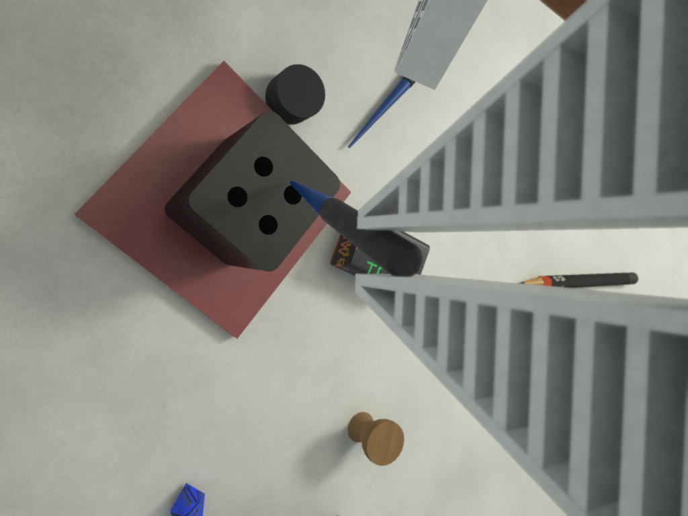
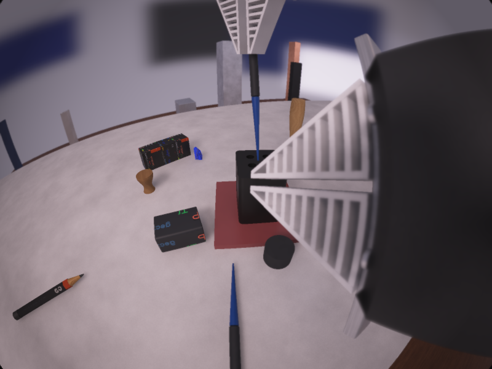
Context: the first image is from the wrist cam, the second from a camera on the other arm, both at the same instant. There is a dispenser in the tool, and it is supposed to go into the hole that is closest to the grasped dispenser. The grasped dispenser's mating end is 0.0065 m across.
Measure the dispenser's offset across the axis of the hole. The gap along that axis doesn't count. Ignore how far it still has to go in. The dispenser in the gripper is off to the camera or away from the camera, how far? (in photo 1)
To the camera, 1.6 mm.
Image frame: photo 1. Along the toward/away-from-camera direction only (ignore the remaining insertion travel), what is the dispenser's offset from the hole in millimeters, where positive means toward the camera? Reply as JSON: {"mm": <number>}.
{"mm": 1.6}
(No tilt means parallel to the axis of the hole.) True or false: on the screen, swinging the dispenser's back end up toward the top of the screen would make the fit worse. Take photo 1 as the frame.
False
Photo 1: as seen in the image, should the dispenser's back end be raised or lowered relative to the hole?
it should be raised.
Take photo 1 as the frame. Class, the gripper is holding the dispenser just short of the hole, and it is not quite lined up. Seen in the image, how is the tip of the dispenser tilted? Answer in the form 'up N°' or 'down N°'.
up 11°
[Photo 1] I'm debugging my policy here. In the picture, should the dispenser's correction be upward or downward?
Downward
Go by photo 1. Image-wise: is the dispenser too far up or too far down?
Too far up
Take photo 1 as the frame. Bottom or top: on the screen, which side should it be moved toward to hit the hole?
bottom
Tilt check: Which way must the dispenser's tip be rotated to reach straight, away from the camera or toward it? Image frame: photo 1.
The tip must be rotated 13° toward the camera.
